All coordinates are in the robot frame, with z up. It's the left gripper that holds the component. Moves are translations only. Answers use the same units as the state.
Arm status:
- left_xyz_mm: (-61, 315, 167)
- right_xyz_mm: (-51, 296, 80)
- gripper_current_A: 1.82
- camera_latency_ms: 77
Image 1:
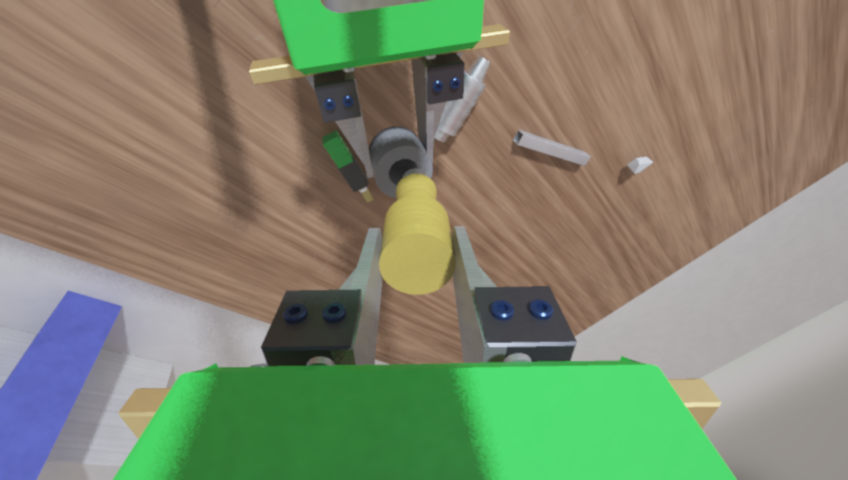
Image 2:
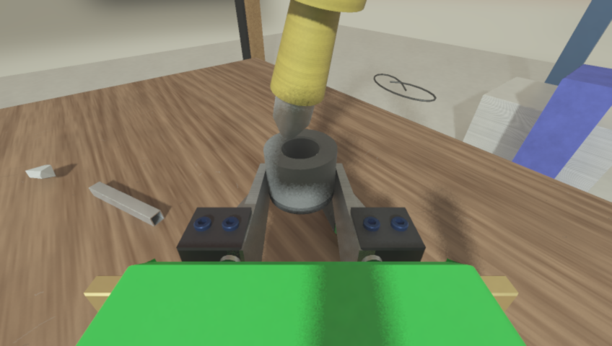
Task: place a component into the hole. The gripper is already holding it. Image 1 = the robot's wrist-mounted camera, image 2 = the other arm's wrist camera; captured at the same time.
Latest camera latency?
77 ms

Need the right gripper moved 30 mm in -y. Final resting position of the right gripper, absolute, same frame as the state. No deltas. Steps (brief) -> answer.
Now at (-51, 296, 80)
Move by (0, -30, 0)
x: -51 + 0 = -51
y: 296 - 30 = 266
z: 80 + 0 = 80
Answer: (-51, 266, 80)
